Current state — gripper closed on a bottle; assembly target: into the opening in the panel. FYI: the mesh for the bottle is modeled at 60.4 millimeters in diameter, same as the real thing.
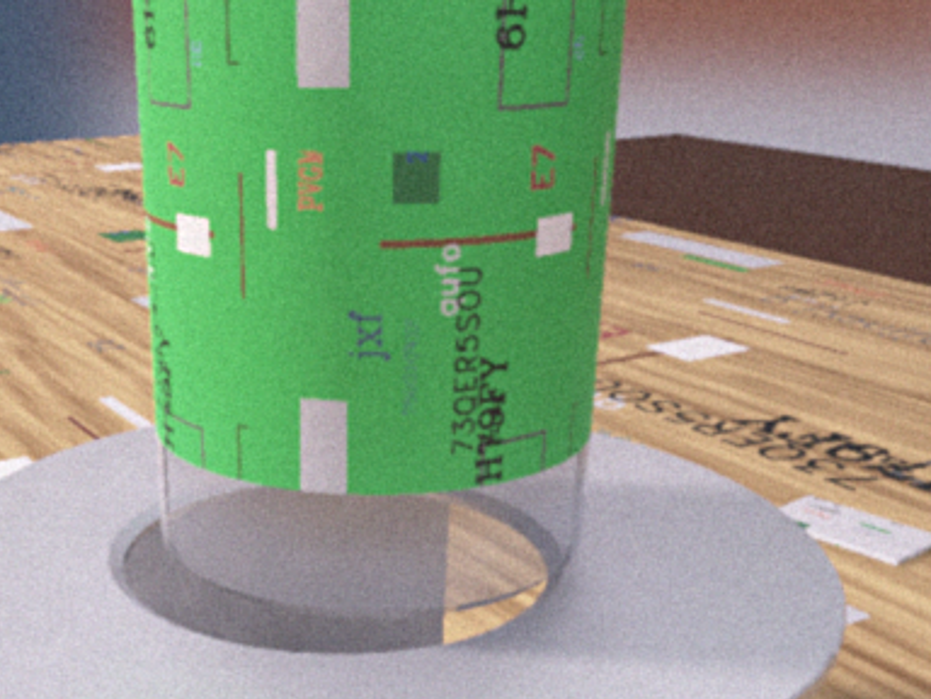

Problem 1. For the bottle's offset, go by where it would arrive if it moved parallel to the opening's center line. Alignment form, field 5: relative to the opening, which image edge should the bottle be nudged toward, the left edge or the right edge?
Left edge

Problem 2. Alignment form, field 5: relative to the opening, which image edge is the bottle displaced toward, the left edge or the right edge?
Right edge
